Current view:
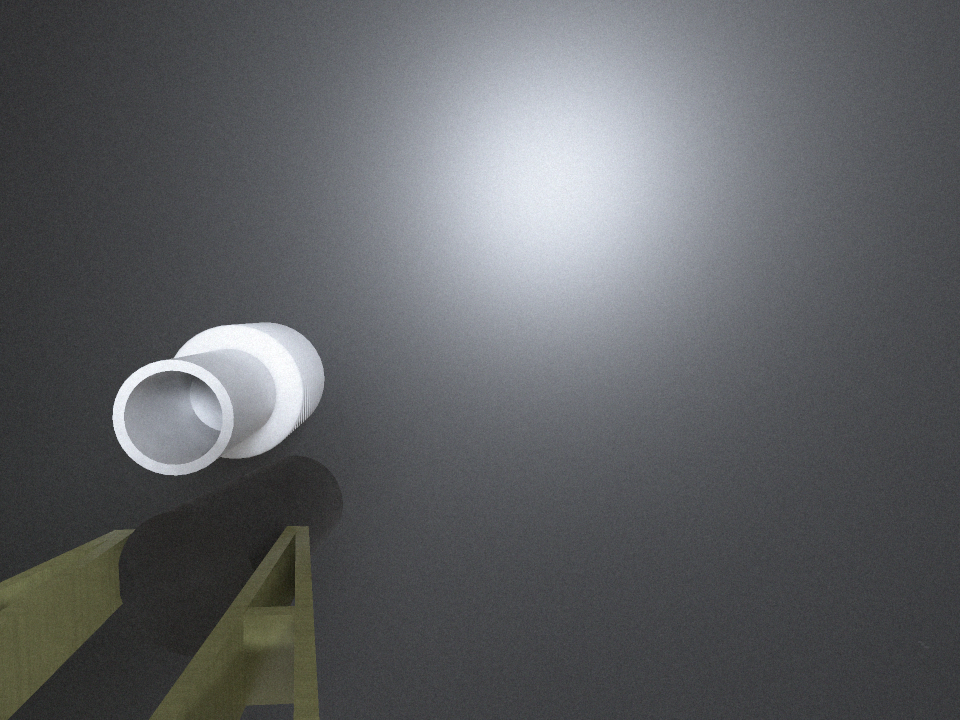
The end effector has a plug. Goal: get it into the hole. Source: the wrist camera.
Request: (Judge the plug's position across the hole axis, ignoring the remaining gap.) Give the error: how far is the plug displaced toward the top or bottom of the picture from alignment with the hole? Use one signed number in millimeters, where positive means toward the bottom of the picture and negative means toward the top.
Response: +15.2 mm
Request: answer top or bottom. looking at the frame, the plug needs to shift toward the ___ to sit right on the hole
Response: top
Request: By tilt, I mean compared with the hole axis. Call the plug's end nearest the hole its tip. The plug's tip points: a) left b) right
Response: b
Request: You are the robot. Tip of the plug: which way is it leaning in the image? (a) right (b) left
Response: a
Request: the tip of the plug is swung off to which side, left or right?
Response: right
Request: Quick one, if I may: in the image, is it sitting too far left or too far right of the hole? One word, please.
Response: right
